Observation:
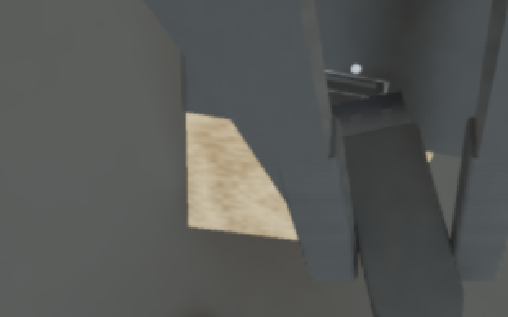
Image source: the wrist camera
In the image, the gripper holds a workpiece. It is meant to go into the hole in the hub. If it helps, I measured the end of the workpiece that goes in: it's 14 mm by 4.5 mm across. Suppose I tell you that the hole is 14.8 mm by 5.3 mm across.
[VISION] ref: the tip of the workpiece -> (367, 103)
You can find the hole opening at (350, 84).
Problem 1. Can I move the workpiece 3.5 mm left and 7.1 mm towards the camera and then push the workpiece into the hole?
No. That move goes the wrong way. Tilt the workpiece's tail end 13° left and 3° towards the camera, pivoting on its tip. Roll it 16° clockwise, as seen from its tail end. Move the workpiece 3.5 mm left and 7.1 mm away from the camera. Then guide it straight in.
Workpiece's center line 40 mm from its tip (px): (413, 287)
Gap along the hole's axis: 10.1 mm
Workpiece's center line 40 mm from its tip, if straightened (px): (362, 287)
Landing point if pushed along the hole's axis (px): (367, 62)
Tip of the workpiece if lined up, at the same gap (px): (349, 124)
